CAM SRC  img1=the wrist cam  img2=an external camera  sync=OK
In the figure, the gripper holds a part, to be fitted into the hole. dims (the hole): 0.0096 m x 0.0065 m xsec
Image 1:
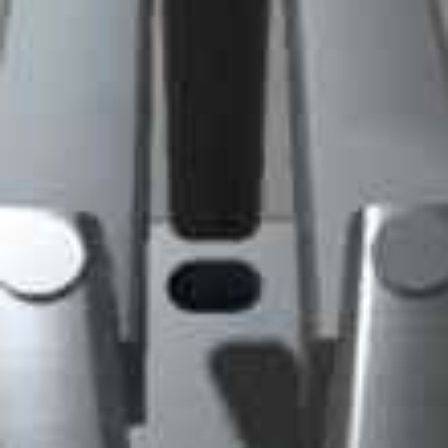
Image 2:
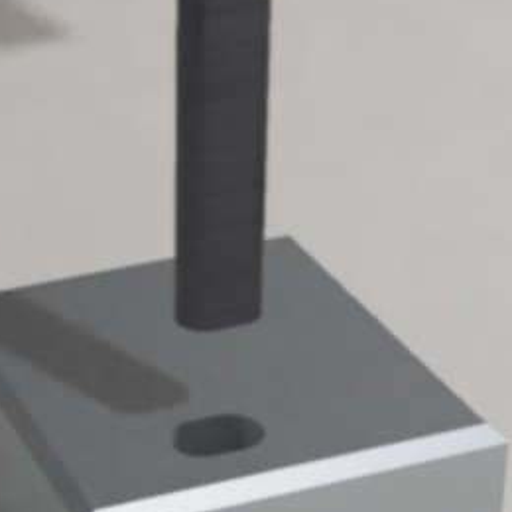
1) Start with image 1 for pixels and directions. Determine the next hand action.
It's lined up and straight, so push it straight in.
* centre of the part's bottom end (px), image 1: (214, 218)
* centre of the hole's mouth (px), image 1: (214, 286)
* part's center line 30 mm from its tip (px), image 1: (215, 27)
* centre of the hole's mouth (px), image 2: (216, 435)
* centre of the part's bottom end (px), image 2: (218, 314)
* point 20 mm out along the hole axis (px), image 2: (219, 253)
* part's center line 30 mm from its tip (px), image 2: (223, 17)
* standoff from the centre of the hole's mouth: 13.5 mm
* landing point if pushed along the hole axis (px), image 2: (216, 435)
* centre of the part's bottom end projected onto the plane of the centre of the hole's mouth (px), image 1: (214, 286)
